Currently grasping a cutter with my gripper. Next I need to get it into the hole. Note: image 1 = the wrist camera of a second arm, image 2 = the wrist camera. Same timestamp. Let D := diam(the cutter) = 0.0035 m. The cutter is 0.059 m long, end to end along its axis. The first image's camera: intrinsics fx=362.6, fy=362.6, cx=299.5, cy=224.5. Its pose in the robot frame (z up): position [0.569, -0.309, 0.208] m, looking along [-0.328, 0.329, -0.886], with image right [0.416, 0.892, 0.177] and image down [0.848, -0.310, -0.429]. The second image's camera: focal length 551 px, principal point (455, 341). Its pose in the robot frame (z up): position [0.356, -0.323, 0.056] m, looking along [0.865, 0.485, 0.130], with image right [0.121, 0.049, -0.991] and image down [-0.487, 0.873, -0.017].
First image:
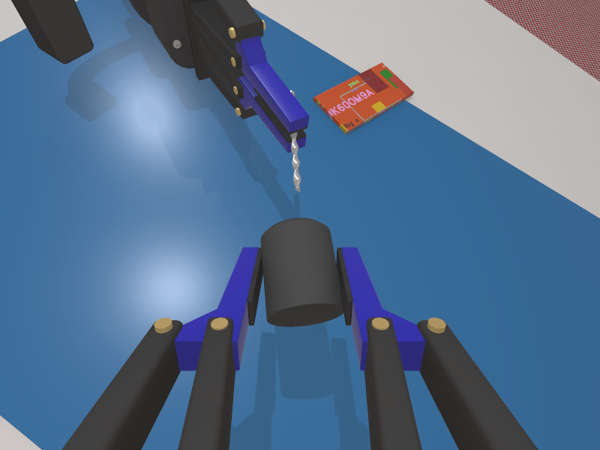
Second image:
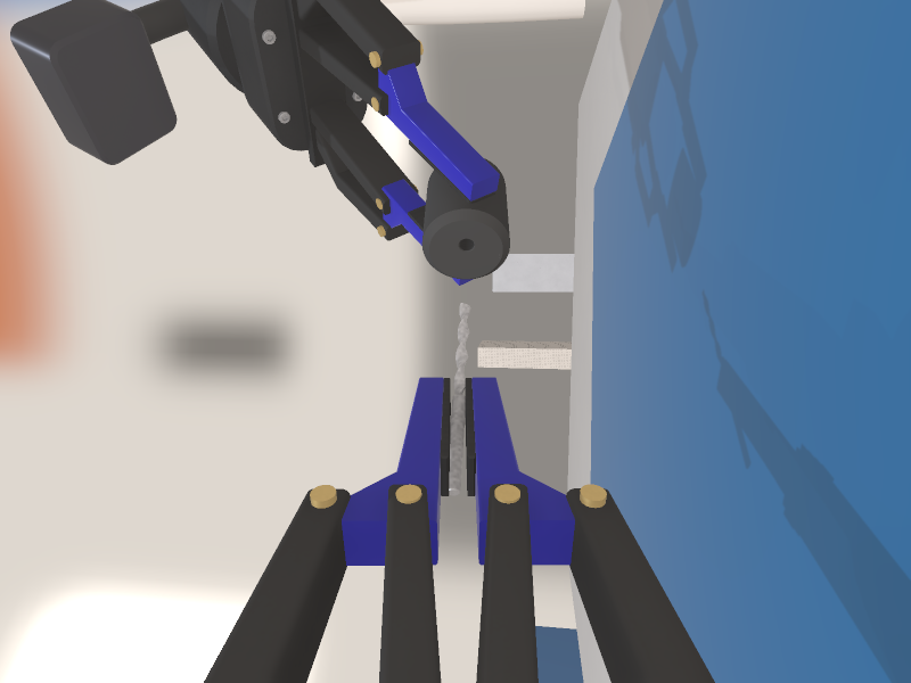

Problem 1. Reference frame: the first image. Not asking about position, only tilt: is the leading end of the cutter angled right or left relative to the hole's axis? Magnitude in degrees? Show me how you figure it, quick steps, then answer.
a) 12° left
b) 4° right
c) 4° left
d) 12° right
Leading end at (297, 189)
30 mm back along its center line: (294, 136)
If it were straight, that would be at (290, 138)
The difference has a component of 3.9 px right
At about 2.1 px/mm, that's 3.9 / 2.1 = 1.9 mm
Its tail end leans asin(1.9 / 30) = 4° that way, so its leading end points left
Final answer: c

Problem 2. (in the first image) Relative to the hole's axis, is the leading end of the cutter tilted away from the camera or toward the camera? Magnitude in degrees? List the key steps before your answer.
Leading end at (297, 189)
30 mm back along its center line: (294, 136)
If it were straight, that would be at (290, 138)
The difference has a component of 1.5 px toward the camera
At about 1.47 px/mm, that's 1.5 / 1.47 = 1.0 mm
Its tail end leans asin(1.0 / 30) = 2° that way, so its leading end points away from the camera
Final answer: away, 2°

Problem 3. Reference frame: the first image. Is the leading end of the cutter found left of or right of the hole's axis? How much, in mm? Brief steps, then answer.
Leading end at (297, 189), hole at (289, 233)
Gap along the axis ≈ 21.2 mm
Pushed straight in, it lands at (303, 232)
Its miss has a component of 14.4 px right
Scale that way ≈ 2.46 px/mm
Offset = 14.4 / 2.46 = 5.9 mm
Final answer: right, 5.9 mm

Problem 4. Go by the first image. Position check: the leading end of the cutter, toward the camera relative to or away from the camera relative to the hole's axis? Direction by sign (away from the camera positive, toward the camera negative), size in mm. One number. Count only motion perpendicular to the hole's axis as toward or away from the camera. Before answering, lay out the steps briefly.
The first image: leading end at (297, 189), hole at (289, 233)
The second image: leading end at (465, 305), hole at (466, 245)
Let g be the gap along the axis, d the offset away from the first image's camera, and s the offset to the right in the first image
s ≈ 5.9 mm
In the first image it looks 18.5 mm out along the axis: 0.88 g - 0.47 d + 0.01 s = 18.5
In the second image it looks -0.3 mm across the axis (right is positive): 0.99 d - 0.15 s = -0.3
Solving: g = 21.3 mm, d = 0.6 mm
Final answer: 0.6
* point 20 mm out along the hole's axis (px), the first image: (284, 192)
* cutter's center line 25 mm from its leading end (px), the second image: (460, 374)
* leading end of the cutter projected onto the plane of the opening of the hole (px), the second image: (465, 259)

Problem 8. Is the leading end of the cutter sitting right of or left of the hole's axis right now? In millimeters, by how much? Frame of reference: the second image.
left, 0.2 mm
